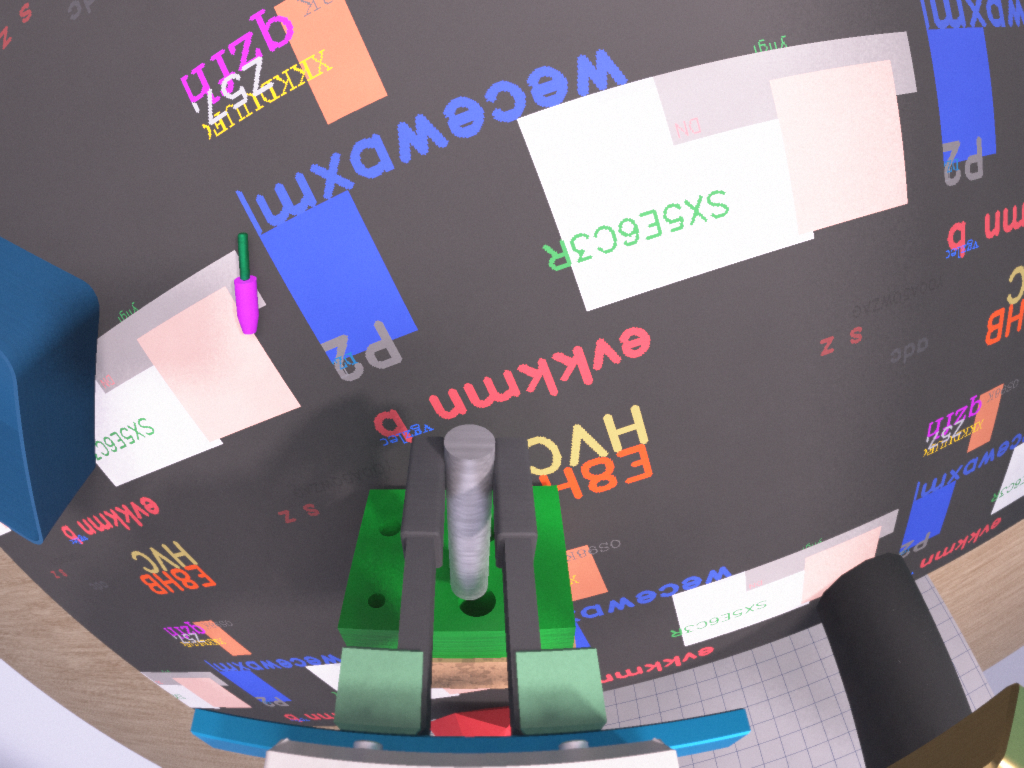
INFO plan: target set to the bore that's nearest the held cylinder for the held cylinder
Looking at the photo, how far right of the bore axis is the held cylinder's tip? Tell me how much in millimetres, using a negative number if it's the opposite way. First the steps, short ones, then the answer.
Leading end at (469, 584), bore at (477, 601)
Gap along the axis ≈ 7.7 mm
Pushed straight in, it lands at (470, 596)
Its miss has a component of 5.4 px left
Scale that way ≈ 2.75 px/mm
Offset = 5.4 / 2.75 = 2.0 mm
Final answer: -2.0
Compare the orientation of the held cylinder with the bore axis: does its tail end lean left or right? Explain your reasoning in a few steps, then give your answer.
Leading end at (469, 584)
50 mm back along its center line: (469, 494)
If it were straight, that would be at (456, 482)
The difference has a component of 11.7 px right
At about 3.48 px/mm, that's 11.7 / 3.48 = 3.4 mm
Its tail end leans asin(3.4 / 50) = 4° that way, so its leading end points left
Final answer: Right
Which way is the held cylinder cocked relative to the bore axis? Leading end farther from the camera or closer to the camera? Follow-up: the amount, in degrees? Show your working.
Leading end at (469, 584)
50 mm back along its center line: (469, 494)
If it were straight, that would be at (456, 482)
The difference has a component of 12.0 px closer to the camera
At about 2.37 px/mm, that's 12.0 / 2.37 = 5.1 mm
Its tail end leans asin(5.1 / 50) = 6° that way, so its leading end points farther from the camera
Final answer: Farther, 6°
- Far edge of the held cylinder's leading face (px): (467, 569)
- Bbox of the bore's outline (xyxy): [458, 586, 495, 616]
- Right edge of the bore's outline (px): (495, 599)
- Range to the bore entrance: 19.6 cm
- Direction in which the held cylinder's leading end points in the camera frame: [-0.06, 0.79, 0.61]
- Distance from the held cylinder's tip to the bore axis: 3.3 mm
